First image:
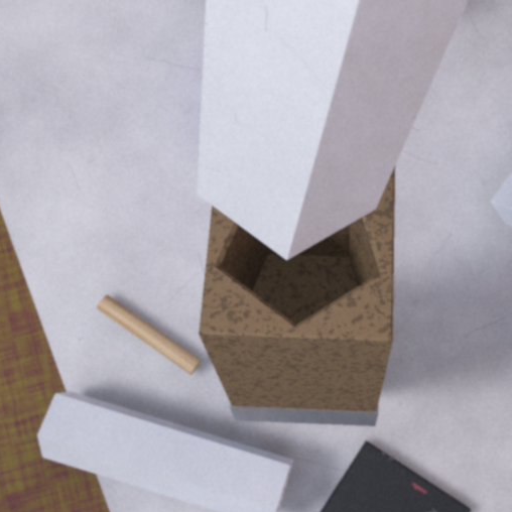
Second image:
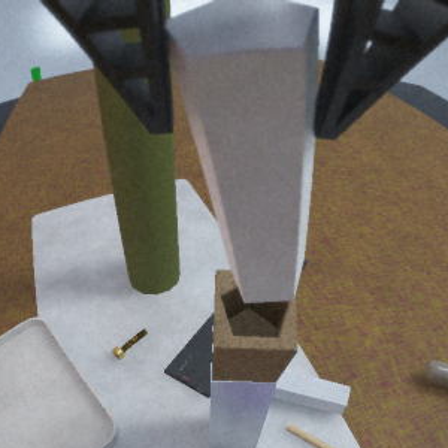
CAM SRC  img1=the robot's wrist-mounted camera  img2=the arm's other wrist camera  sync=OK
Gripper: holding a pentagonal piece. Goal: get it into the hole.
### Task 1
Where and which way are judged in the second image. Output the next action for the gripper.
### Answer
Swing the pentagonal piece's tail end 8° right and 5° farther from the camera, pivoting on its leading end. Roll it 2° clockwise, as seen from its tail end. Move the pentagonal piece 1.5 mm closer to the camera. Then slide it straight in.
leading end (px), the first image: [288, 178]
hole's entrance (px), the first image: [300, 244]
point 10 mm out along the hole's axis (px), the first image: [298, 216]
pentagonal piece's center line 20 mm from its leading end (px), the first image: [309, 87]
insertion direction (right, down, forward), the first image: [0.00, 0.36, 0.93]
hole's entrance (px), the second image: [255, 308]
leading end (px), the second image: [267, 272]
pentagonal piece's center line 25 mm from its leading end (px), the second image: [263, 228]
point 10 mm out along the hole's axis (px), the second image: [258, 296]
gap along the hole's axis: 24.3 mm
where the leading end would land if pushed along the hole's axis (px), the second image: [258, 304]
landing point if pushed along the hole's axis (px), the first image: [294, 251]
